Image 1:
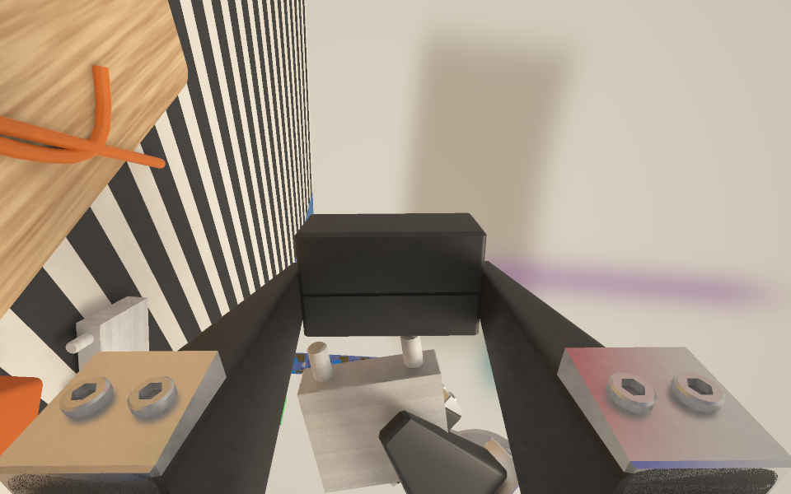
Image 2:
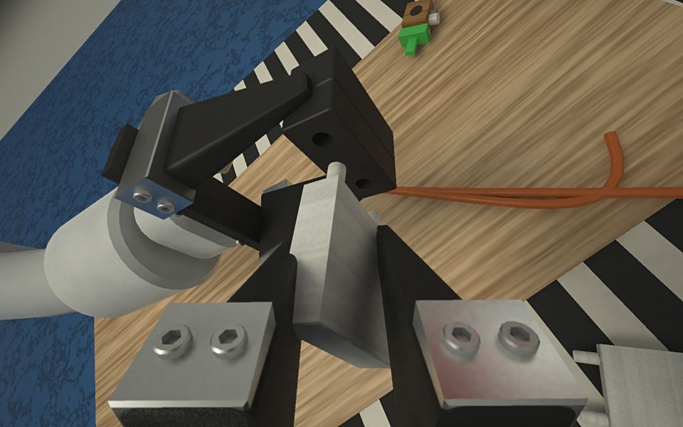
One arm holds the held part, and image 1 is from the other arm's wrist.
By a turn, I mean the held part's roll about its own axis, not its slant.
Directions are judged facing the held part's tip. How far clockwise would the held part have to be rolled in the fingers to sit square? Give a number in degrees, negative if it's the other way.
-28

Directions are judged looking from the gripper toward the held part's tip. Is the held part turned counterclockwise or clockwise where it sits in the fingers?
counterclockwise

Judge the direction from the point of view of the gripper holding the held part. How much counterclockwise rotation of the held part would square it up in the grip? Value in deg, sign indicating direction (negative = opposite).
-28

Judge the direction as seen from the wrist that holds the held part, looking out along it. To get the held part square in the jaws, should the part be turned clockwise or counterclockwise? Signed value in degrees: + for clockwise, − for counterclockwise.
28
